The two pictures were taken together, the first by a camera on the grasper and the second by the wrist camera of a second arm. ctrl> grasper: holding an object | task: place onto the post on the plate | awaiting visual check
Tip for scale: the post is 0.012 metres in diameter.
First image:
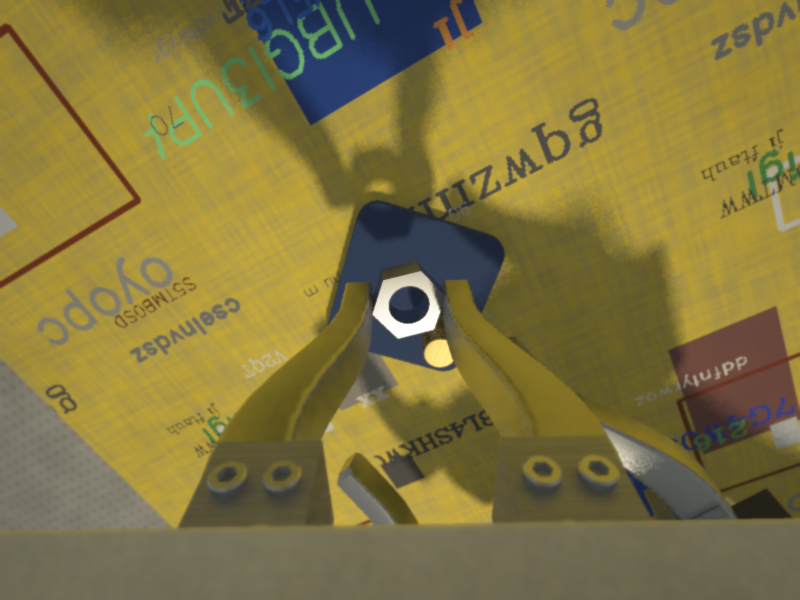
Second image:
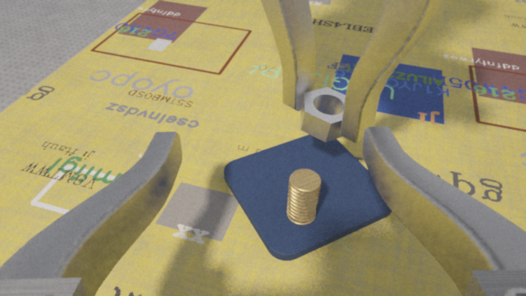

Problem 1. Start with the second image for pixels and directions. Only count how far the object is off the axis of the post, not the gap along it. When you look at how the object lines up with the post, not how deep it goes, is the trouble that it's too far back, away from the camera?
Yes

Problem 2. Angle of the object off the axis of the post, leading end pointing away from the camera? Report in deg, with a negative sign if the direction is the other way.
+3.3

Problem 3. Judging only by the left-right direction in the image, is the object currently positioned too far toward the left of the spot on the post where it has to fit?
No

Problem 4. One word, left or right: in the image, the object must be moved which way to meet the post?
left

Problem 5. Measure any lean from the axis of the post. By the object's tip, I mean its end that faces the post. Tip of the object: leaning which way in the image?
Left

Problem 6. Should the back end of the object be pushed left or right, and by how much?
Left, 4.7°

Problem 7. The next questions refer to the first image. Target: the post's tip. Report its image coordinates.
(440, 353)

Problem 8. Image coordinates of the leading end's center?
(405, 292)

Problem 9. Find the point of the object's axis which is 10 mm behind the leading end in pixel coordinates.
(409, 305)

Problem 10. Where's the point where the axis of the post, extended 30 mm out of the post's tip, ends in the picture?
(448, 406)

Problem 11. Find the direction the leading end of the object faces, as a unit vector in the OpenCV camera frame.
[-0.09, -0.39, 0.92]

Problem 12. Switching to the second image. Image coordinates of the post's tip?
(305, 179)

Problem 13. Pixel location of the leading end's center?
(323, 123)

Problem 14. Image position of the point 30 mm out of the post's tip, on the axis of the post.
(313, 114)

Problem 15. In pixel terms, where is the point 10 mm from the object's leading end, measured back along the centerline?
(328, 104)

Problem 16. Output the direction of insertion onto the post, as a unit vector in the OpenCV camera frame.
[-0.02, 0.74, 0.67]

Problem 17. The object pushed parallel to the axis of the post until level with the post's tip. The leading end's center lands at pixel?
(322, 133)

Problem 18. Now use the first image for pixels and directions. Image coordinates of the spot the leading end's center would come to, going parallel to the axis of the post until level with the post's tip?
(405, 286)
